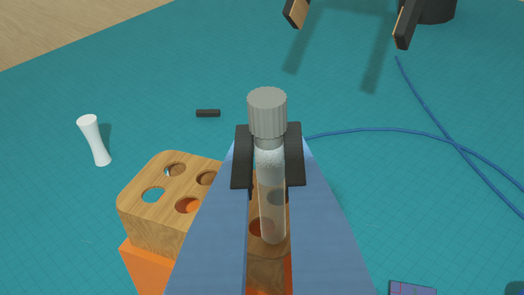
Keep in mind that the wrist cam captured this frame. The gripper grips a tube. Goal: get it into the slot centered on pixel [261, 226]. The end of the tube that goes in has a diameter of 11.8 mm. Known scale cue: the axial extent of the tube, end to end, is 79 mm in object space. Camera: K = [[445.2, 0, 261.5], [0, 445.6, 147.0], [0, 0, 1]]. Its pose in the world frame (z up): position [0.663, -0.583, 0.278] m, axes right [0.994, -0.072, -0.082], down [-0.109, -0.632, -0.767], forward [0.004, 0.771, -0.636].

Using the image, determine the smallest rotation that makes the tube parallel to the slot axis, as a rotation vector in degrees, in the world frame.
[-1, -2, 0]

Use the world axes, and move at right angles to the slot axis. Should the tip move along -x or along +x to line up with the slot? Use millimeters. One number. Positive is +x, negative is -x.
-5

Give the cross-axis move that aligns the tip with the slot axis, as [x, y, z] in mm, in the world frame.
[-5.2, 8.6, 0.0]

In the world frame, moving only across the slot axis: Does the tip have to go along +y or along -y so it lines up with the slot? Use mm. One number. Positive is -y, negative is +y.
-9

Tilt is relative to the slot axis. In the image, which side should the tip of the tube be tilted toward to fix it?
Right

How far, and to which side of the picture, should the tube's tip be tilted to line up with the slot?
2° to the right

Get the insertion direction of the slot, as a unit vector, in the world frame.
[0.00, 0.00, -1.00]

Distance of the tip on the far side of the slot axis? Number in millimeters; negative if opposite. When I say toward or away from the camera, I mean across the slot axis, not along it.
-9

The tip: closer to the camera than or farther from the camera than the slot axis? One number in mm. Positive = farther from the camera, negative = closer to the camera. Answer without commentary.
-9

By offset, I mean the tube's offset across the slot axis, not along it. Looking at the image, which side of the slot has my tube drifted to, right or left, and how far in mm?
Right, 5 mm

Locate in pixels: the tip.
(273, 235)

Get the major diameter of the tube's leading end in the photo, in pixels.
22

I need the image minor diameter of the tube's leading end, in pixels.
18

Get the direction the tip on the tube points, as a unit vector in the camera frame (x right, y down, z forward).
[0.05, 0.76, 0.65]

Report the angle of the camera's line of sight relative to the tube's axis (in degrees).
39

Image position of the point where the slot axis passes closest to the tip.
(261, 222)

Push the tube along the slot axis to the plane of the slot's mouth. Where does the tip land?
(274, 239)
